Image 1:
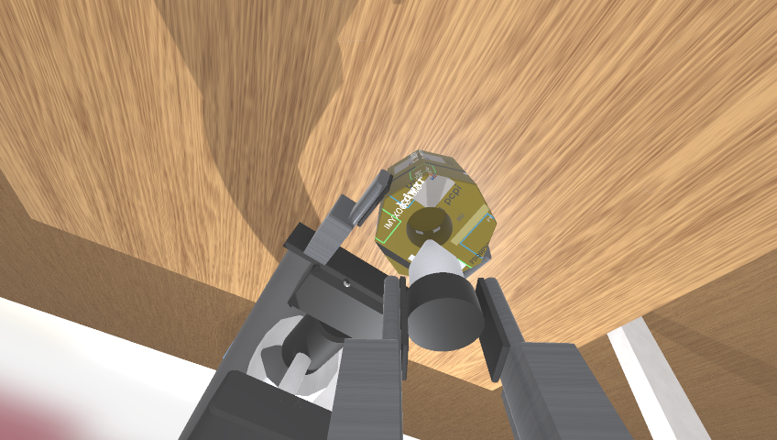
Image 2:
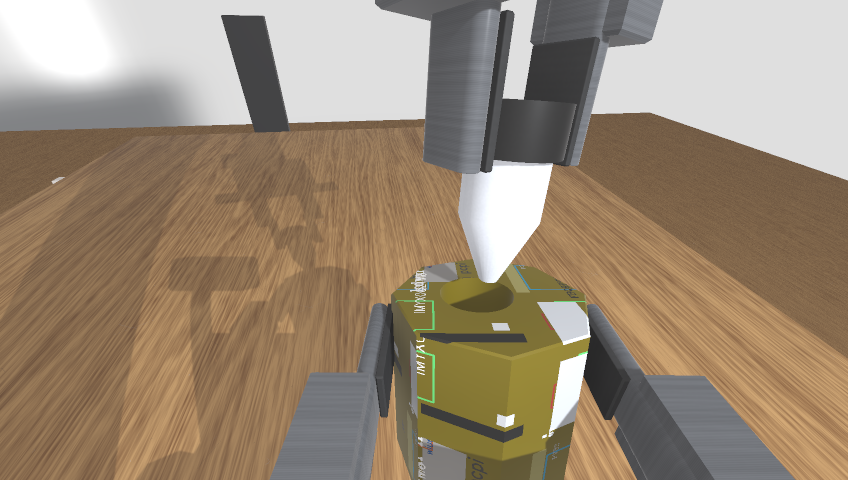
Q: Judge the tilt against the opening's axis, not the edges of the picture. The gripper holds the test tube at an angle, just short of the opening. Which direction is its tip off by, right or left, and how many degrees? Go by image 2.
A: Left, 5 degrees
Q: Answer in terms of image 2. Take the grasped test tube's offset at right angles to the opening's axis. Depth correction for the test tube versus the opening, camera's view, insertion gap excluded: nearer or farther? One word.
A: farther
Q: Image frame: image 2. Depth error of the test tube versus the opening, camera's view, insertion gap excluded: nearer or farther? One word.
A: nearer
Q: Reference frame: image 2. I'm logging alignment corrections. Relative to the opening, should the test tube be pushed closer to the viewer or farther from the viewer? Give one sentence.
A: It should be pushed farther from the viewer.
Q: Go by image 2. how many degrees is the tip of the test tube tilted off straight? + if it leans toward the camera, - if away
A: -4°
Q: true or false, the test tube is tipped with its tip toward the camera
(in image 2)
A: false
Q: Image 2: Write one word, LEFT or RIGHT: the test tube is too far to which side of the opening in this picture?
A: RIGHT
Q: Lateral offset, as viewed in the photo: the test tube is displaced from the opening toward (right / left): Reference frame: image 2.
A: Right
